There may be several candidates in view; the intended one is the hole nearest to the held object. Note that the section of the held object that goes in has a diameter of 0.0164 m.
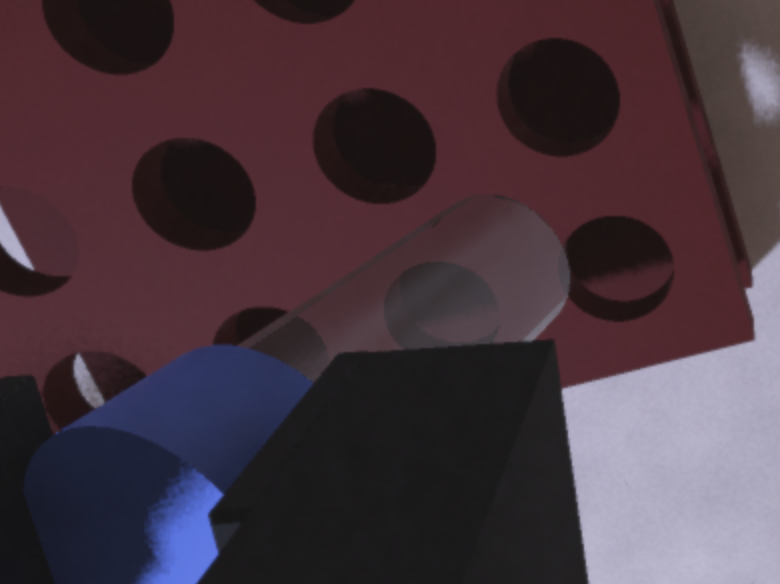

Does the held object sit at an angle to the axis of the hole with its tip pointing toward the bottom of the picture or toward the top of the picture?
up

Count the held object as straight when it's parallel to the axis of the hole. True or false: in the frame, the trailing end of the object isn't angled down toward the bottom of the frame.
False

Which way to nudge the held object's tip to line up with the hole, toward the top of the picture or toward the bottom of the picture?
up

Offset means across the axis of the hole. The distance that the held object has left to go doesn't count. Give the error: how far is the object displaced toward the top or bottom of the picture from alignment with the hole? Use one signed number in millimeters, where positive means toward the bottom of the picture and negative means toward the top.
+7.3 mm

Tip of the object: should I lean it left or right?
Left.

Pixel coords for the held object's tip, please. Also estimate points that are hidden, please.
[504, 261]

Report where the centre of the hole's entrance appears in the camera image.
[558, 98]

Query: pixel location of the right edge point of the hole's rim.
[619, 98]

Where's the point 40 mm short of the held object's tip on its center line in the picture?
[201, 514]

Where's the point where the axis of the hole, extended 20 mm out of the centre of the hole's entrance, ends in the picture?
[529, 137]

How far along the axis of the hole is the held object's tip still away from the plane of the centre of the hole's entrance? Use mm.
42.4 mm

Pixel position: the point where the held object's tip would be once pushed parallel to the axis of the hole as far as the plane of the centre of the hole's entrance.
[572, 144]

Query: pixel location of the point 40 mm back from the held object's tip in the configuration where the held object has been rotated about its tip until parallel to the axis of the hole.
[358, 513]
